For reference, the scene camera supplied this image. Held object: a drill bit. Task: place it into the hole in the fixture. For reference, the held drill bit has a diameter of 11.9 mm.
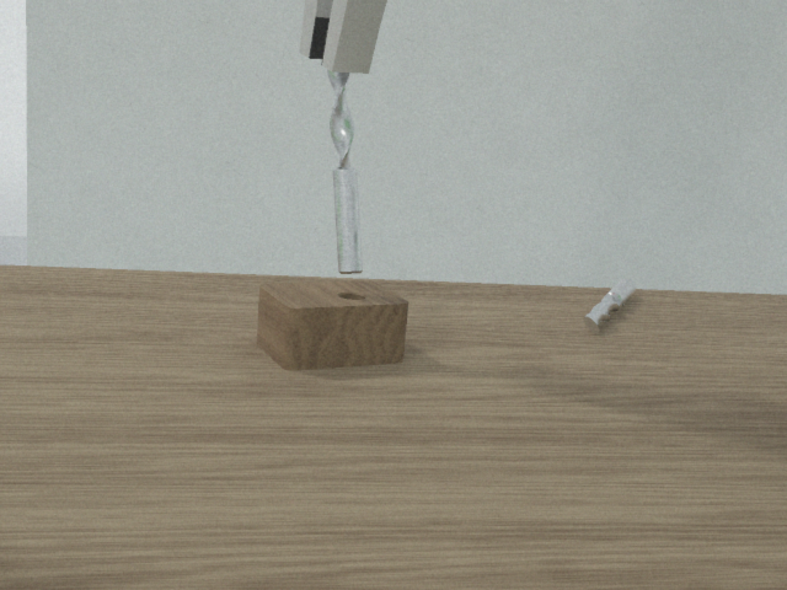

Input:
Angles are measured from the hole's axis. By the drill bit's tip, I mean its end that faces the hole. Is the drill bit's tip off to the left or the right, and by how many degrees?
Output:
The right, 8°
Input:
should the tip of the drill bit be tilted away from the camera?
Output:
yes
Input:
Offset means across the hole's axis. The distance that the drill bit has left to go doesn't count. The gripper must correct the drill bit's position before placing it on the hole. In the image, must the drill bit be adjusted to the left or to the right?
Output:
To the right
